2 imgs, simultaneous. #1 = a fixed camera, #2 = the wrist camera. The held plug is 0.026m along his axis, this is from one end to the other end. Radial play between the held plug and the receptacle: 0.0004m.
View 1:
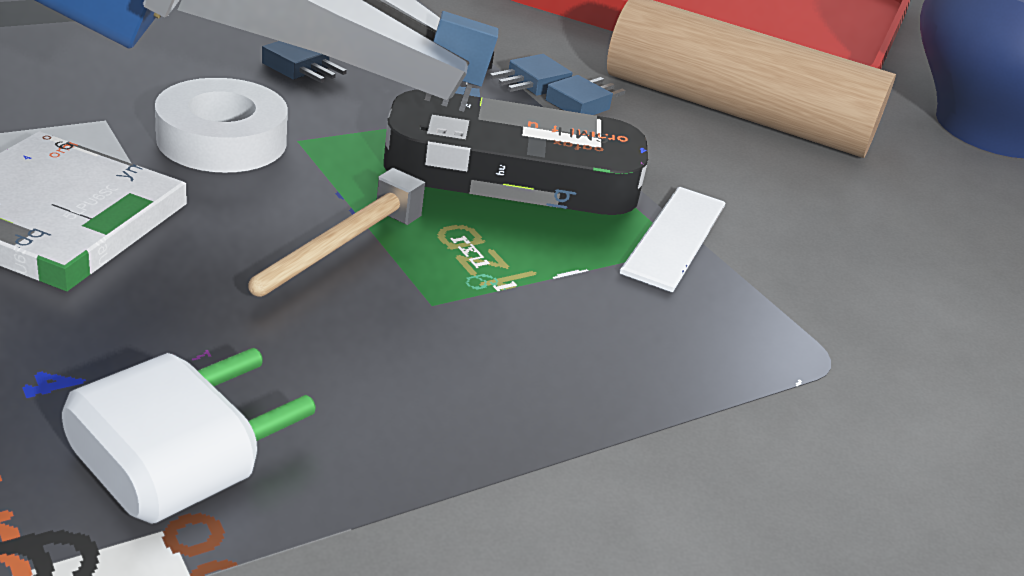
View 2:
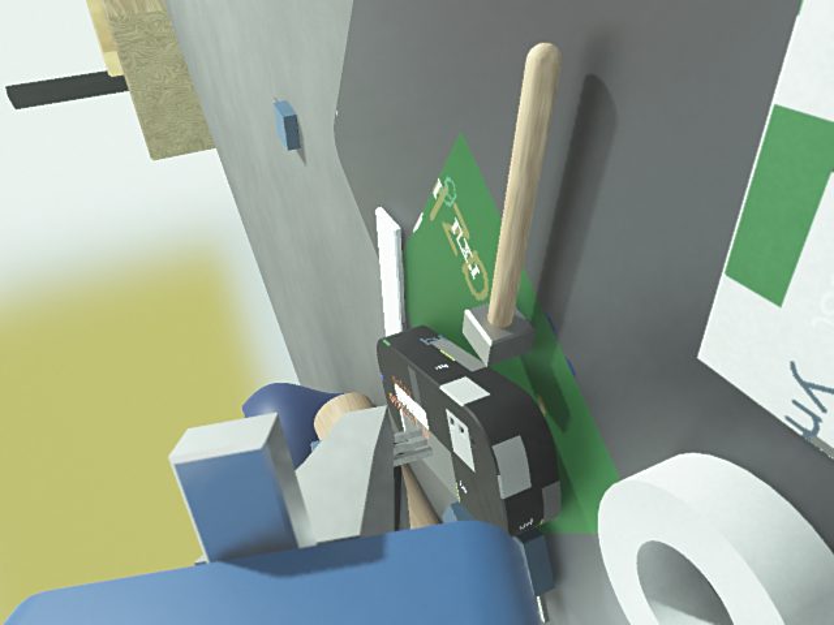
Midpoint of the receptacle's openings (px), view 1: (441, 130)
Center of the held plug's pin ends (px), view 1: (444, 104)
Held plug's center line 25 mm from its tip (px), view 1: (469, 25)
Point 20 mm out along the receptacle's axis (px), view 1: (449, 67)
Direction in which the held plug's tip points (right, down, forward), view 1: [-0.30, 0.77, 0.56]
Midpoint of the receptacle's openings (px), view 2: (461, 431)
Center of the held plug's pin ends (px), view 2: (426, 440)
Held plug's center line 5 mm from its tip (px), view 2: (405, 446)
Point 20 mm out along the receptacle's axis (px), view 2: (382, 461)
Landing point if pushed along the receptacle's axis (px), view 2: (460, 427)
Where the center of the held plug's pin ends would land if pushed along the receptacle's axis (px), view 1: (441, 132)
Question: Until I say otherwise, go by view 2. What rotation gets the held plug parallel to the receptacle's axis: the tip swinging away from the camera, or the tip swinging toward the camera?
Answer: Away
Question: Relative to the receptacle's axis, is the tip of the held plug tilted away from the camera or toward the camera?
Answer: Toward
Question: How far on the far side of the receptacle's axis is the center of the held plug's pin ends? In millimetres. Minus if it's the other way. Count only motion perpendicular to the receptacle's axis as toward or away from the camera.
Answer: 0
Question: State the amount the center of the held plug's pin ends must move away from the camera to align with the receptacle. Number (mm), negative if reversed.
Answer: 0
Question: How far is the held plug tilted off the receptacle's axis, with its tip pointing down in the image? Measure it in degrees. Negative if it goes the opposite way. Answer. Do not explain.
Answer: 5
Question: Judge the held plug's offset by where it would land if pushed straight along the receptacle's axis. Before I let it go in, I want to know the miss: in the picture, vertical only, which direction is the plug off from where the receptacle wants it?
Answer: Up
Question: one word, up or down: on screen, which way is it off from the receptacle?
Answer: up
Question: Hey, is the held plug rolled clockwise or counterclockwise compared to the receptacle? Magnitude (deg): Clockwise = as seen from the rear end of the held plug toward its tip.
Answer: Counterclockwise, 2°
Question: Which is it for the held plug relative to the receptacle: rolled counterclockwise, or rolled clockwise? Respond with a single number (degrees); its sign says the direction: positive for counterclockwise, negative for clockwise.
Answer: 2
